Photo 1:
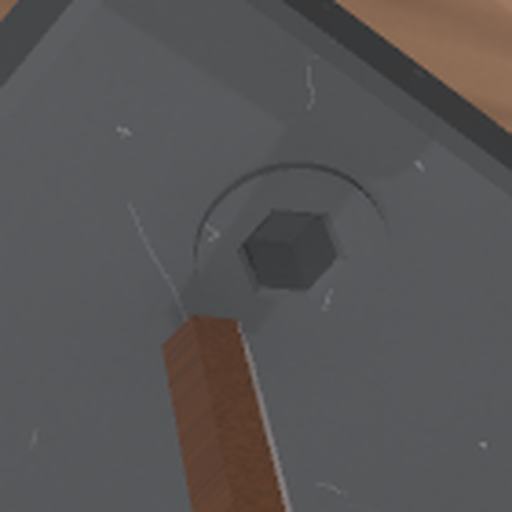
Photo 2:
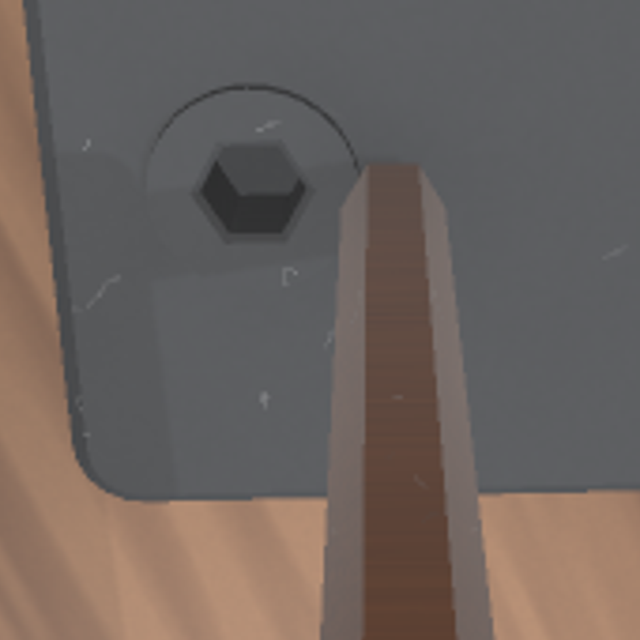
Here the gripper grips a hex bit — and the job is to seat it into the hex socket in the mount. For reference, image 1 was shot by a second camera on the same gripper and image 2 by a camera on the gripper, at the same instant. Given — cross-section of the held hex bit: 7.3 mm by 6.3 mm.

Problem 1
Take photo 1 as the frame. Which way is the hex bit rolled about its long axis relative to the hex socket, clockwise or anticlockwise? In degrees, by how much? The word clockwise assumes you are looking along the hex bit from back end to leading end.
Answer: Clockwise, 2°
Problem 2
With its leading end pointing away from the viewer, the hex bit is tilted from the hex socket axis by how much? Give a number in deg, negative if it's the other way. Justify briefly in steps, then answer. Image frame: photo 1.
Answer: If it were straight, the hex bit would be seen about 32° from end-on
It's seen about 35° from end-on
Its back end leans 35 - 32 = 3° away from the viewer, so its leading end points toward the viewer
Answer: -3
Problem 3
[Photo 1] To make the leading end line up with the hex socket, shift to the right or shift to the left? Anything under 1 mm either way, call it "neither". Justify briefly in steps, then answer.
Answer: Leading end at (206, 347), hex socket at (292, 255)
Gap along the axis ≈ 1.2 mm
Pushed straight in, it lands at (204, 339)
Its miss has a component of 106.8 px to the left
Scale that way ≈ 12.65 px/mm
Offset = 106.8 / 12.65 = 8.4 mm
Answer: Right
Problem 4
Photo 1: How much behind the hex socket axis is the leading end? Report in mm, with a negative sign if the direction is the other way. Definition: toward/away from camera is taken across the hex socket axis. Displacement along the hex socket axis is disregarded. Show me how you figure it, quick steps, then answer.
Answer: Photo 1: leading end at (206, 347), hex socket at (292, 255)
Photo 2: leading end at (393, 205), hex socket at (252, 192)
Let g be the gap along the axis, d the offset away from photo 1's camera, and s the offset to the right in photo 1
s ≈ -8.4 mm
In photo 1 it looks 4.8 mm out along the axis: 0.5 g + 0.86 d + 0.05 s = 4.8
In photo 2 it looks -1.5 mm out along the axis: 0.35 g - 0.88 d - 0.33 s = -1.5
Solving: g = 1.2 mm, d = 5.3 mm
Answer: +5.3
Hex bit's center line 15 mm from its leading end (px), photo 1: (232, 466)
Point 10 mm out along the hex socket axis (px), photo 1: (313, 321)
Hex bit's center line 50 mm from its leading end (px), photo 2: (404, 551)
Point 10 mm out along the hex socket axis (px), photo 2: (240, 244)
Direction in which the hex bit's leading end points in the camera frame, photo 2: [-0.02, -0.36, 0.93]
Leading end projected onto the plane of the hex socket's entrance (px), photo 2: (393, 199)
